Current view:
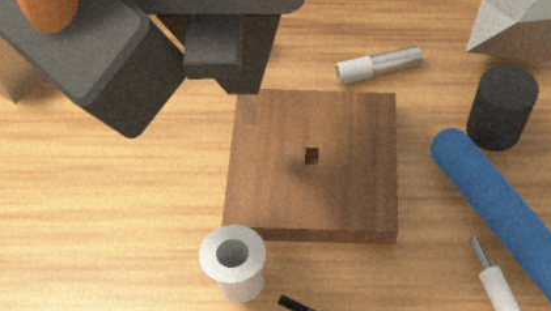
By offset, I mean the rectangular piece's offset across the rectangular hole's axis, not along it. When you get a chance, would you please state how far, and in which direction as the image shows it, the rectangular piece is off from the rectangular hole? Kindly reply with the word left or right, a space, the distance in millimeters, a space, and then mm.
left 24.7 mm
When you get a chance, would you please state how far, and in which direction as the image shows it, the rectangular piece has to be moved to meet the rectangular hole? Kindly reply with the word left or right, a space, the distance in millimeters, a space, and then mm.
right 24.7 mm
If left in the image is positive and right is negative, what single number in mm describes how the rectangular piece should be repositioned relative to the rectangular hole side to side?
-24.7 mm
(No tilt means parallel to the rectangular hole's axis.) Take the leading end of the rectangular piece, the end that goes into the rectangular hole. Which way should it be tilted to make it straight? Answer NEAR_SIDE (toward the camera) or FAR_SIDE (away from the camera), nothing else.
NEAR_SIDE
